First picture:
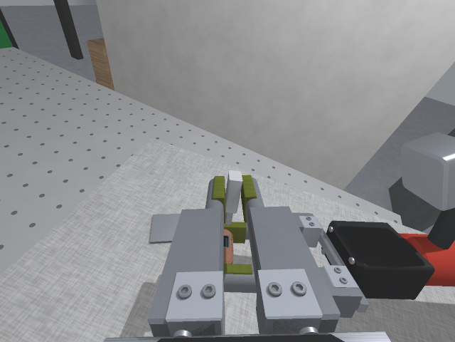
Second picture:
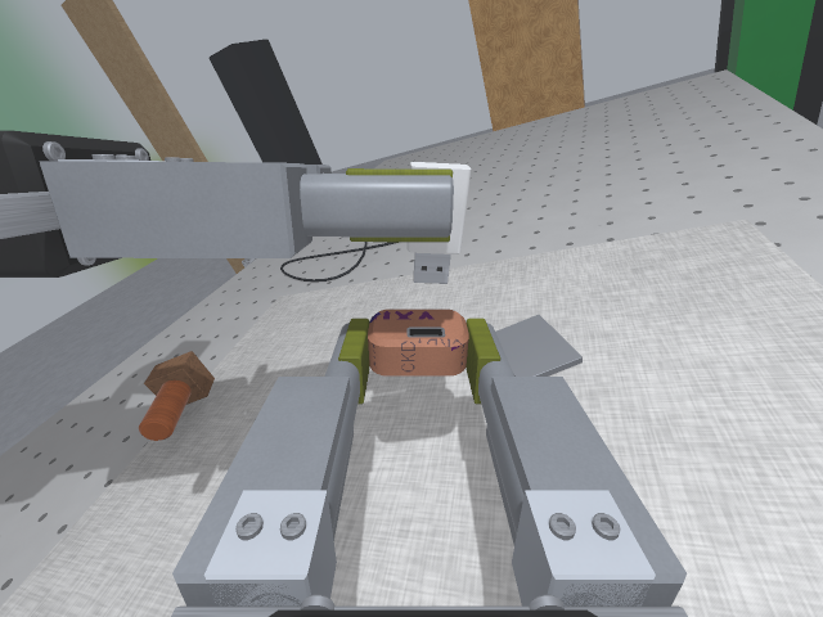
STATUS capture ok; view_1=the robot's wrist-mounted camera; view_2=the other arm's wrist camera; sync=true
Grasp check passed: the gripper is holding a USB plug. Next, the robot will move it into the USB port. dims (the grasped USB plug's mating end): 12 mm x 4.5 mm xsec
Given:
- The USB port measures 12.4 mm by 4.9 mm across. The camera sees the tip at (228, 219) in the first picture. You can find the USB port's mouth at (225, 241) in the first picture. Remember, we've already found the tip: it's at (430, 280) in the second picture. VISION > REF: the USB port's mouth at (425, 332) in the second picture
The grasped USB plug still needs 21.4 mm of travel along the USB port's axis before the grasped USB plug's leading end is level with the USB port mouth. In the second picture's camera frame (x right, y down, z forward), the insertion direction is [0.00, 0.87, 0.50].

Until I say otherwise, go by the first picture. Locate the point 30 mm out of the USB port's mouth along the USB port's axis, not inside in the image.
(230, 212)
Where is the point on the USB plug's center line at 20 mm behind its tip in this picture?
(231, 197)
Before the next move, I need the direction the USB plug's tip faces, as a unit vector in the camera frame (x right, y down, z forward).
[-0.13, 0.91, 0.38]
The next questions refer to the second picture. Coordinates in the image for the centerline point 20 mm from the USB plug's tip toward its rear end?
(435, 225)
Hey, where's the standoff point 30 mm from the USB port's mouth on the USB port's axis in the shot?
(427, 259)
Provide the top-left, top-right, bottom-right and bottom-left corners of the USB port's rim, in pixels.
(409, 328), (441, 328), (442, 335), (409, 335)
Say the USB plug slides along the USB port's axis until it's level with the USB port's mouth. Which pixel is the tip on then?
(428, 331)
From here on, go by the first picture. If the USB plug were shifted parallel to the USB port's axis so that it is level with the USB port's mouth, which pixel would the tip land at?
(224, 240)
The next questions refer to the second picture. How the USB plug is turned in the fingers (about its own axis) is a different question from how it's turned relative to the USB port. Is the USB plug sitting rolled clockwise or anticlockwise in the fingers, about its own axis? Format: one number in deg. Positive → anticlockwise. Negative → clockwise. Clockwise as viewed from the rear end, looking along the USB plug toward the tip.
0
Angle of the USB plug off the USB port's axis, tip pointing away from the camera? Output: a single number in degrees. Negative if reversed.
0
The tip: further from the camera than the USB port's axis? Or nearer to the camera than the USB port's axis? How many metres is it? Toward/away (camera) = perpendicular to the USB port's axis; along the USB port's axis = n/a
0.0008 m further
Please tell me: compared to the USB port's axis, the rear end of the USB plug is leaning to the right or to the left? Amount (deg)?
3 degrees right
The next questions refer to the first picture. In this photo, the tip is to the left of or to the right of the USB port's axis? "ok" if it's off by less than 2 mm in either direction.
ok
